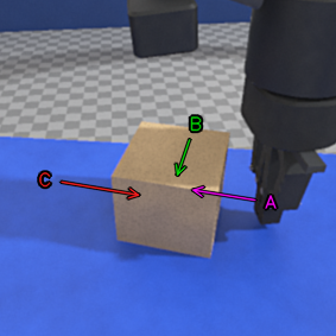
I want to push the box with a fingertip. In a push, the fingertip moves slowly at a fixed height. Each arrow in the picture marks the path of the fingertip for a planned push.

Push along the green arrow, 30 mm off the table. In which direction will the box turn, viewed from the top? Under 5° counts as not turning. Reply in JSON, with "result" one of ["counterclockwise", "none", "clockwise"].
{"result": "none"}
